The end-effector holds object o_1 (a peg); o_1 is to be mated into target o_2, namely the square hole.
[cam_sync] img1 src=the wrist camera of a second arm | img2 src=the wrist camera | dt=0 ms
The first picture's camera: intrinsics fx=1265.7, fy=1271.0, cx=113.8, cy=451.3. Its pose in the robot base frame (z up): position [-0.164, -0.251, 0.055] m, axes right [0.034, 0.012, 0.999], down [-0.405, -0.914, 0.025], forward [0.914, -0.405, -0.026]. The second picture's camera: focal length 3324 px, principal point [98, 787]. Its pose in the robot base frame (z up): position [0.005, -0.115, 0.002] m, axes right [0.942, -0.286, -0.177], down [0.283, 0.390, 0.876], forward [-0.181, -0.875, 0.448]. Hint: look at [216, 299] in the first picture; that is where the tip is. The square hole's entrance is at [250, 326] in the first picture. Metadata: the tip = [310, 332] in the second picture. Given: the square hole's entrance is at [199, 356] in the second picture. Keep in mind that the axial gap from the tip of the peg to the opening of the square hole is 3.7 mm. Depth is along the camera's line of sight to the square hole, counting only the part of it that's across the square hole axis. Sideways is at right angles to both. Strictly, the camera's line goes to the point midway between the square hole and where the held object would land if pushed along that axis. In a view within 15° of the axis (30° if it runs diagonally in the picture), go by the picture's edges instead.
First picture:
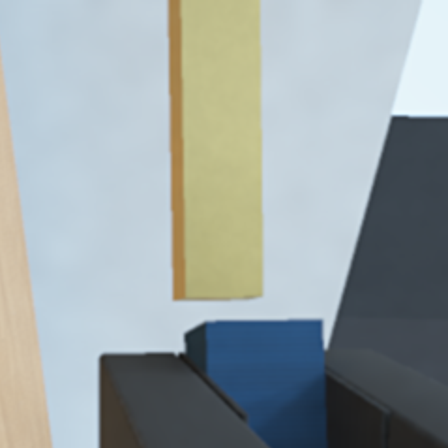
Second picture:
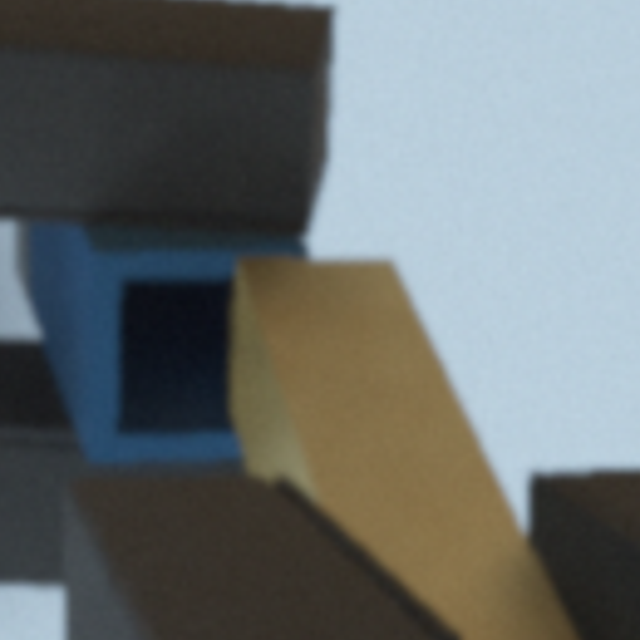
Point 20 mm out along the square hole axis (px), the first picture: [245, 143]
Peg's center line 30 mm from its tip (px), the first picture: [213, 29]
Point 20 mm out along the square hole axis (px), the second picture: [260, 474]
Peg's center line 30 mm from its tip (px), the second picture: [380, 519]
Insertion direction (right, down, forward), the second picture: [-0.13, -0.43, 0.90]
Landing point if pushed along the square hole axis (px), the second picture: [298, 313]
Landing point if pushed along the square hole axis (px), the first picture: [217, 331]
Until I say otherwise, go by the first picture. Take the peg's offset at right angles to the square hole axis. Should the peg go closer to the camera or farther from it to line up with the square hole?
Closer
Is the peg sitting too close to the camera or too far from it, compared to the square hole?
Too far
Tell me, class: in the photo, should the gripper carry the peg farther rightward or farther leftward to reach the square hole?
It should carry it farther rightward.
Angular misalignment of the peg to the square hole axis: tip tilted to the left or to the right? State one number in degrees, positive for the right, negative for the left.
-0.8
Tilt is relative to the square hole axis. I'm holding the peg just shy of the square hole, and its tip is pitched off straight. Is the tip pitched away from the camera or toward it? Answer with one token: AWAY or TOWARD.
AWAY
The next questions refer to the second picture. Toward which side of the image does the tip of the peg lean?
Right
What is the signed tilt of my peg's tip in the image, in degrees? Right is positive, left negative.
3.8°
